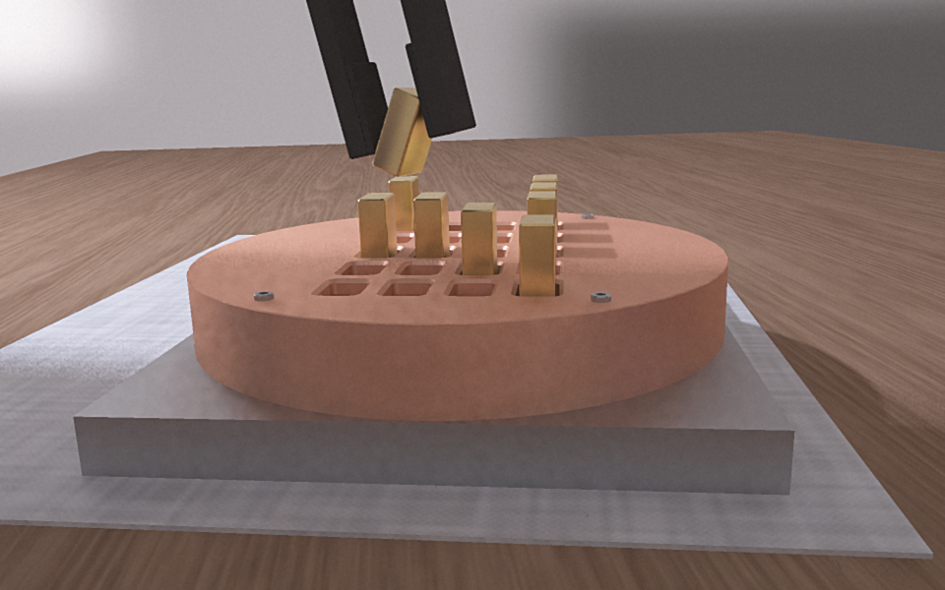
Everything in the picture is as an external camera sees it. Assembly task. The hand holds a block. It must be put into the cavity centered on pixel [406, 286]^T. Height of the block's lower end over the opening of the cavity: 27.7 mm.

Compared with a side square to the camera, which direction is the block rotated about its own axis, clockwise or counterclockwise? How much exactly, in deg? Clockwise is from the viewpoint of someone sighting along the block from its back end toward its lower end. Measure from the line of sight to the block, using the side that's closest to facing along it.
25° clockwise

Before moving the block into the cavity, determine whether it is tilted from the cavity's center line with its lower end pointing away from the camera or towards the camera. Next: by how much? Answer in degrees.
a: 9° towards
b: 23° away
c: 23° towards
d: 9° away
d

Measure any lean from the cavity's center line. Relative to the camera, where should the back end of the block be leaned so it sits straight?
Away from the camera

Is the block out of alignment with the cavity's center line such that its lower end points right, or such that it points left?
left

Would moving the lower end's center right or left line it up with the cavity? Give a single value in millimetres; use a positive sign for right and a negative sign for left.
1.1

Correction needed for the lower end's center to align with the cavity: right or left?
right

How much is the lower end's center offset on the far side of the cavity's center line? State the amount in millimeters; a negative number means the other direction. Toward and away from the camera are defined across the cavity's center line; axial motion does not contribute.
19.5

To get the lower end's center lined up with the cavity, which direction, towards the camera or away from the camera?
towards

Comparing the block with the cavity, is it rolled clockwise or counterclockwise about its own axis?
clockwise

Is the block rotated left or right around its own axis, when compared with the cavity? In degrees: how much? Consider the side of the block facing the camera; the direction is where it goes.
17° left
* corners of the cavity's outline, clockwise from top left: [392, 279], [432, 279], [422, 295], [379, 294]
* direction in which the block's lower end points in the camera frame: [-0.31, 0.88, 0.35]
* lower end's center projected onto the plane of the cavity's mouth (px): [401, 270]
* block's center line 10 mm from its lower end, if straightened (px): [395, 131]
